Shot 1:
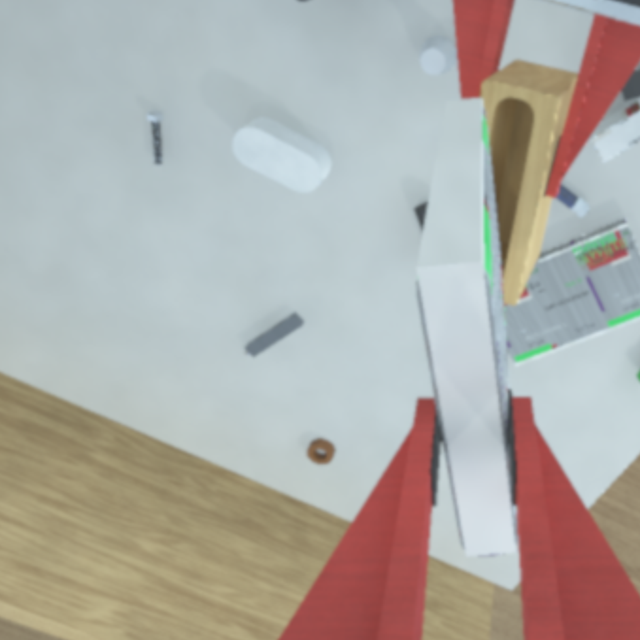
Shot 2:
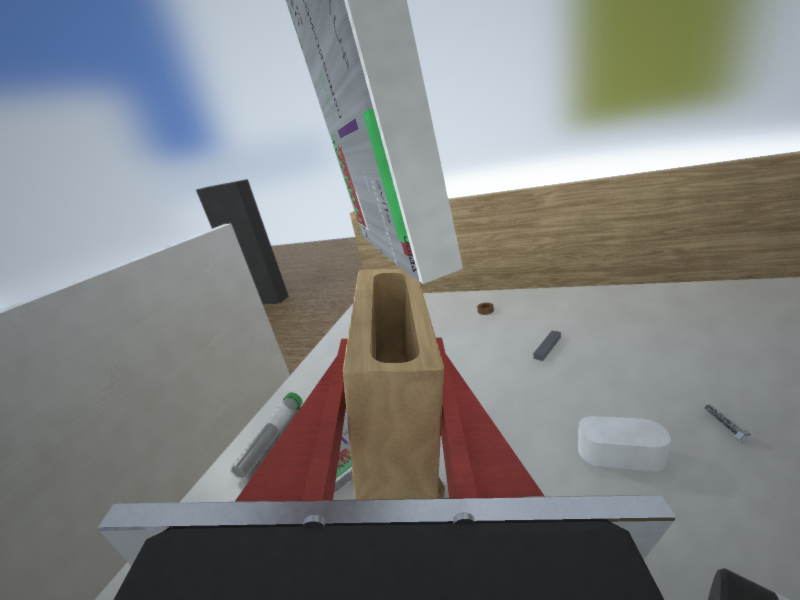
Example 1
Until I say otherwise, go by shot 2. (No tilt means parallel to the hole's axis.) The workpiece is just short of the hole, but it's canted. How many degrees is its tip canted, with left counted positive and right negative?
-15°
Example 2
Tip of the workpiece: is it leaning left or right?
Right.
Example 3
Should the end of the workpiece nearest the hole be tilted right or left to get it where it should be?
left
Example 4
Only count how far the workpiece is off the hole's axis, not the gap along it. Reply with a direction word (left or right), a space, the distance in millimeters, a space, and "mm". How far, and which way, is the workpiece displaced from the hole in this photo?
right 3.5 mm
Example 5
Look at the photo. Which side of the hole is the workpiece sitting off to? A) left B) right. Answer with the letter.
B
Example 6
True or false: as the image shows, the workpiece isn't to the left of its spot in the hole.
True
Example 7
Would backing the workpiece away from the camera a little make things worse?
No
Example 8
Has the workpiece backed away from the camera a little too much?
No
